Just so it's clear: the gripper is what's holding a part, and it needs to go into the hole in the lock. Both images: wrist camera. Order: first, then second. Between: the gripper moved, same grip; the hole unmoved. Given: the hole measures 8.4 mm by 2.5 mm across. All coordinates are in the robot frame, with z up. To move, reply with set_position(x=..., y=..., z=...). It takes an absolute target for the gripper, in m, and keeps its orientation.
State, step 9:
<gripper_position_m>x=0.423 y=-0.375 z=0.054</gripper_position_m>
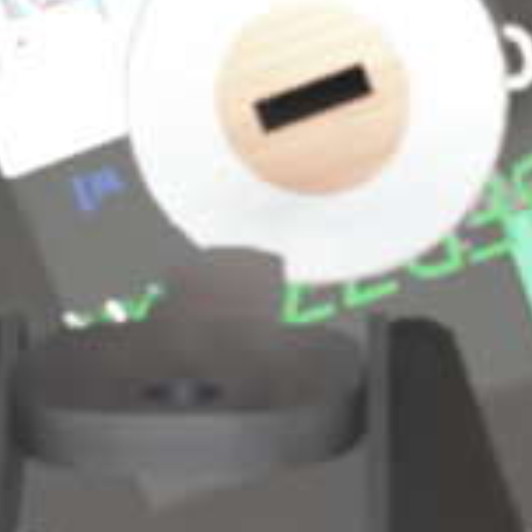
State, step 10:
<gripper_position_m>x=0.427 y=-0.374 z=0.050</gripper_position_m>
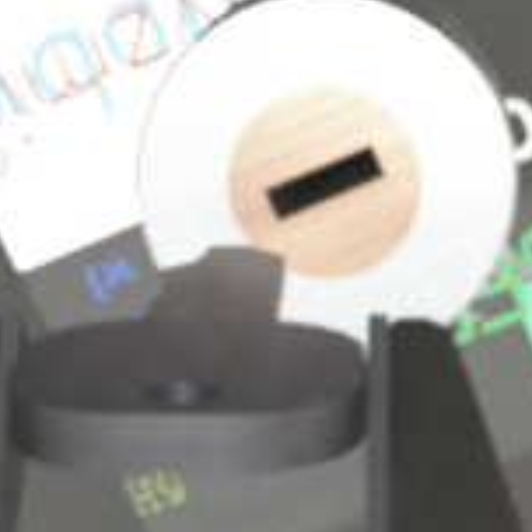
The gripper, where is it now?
x=0.427 y=-0.374 z=0.050

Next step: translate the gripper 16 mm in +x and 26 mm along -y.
set_position(x=0.443, y=-0.400, z=0.050)

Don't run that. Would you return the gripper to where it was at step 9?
set_position(x=0.423, y=-0.375, z=0.054)
